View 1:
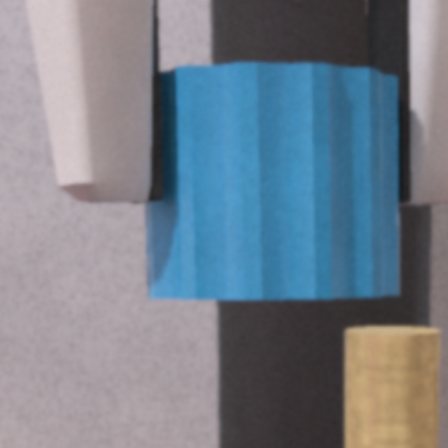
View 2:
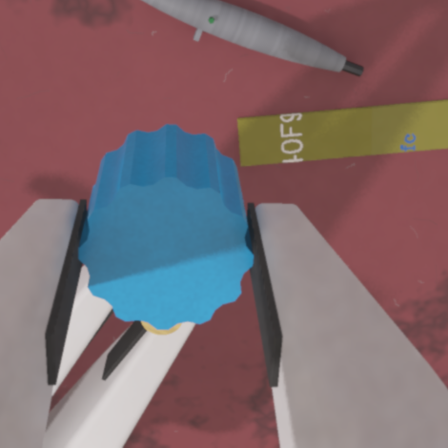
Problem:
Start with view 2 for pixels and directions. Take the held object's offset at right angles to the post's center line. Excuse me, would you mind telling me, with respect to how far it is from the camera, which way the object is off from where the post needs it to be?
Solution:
Too near the camera
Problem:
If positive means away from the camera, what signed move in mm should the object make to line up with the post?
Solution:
+26 mm
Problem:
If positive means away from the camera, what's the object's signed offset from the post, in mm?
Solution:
-26 mm
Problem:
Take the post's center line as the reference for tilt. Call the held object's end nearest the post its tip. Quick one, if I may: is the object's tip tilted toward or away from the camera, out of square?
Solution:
Away
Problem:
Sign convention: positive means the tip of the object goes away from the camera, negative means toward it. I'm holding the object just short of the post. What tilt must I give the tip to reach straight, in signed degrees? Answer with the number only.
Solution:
-2
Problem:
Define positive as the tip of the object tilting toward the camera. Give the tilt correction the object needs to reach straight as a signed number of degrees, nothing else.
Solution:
2
